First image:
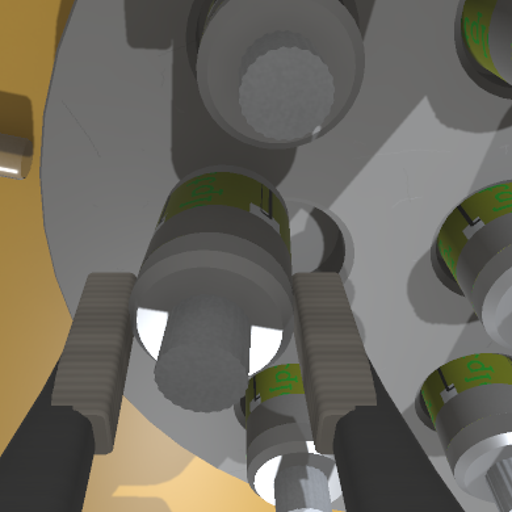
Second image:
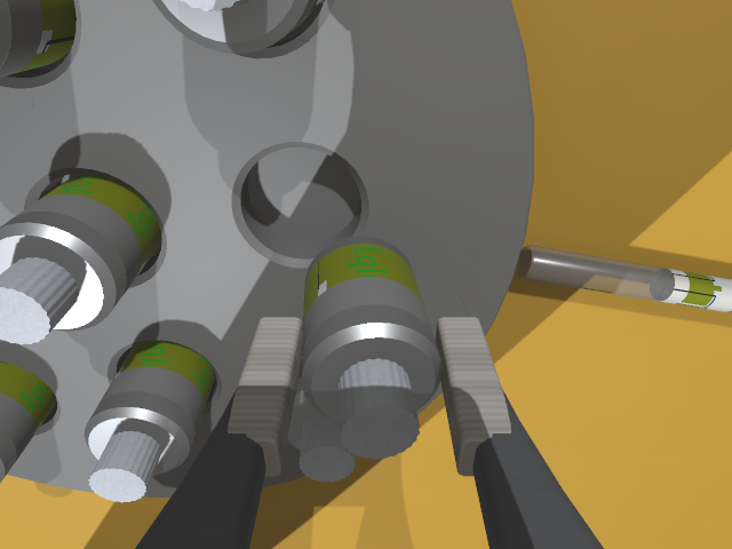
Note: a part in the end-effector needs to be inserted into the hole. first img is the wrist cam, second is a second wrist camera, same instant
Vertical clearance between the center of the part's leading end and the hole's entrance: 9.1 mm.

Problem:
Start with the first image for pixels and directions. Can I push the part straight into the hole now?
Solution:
No. Swing the part's back end 3° to the right, pivoting on its leading end. Move the part 14 mm to the right and 19 mm away from the viewer. Then slide it straight in.
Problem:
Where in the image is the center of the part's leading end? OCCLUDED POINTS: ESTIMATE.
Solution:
(226,219)
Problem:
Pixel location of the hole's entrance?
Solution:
(283,259)
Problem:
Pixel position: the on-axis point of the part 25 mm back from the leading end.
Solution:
(216,280)
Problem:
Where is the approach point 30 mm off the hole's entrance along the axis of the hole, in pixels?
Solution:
(294,336)
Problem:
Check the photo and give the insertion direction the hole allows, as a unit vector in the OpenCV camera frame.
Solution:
[0.03, -0.50, 0.86]
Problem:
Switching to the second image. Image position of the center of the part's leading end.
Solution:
(359,280)
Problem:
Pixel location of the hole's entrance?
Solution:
(300,209)
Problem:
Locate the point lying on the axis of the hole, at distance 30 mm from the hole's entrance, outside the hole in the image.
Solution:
(288,265)
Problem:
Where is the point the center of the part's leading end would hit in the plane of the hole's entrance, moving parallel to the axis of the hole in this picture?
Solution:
(358,263)
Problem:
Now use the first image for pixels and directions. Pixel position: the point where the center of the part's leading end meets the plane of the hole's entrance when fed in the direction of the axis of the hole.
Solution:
(226,200)
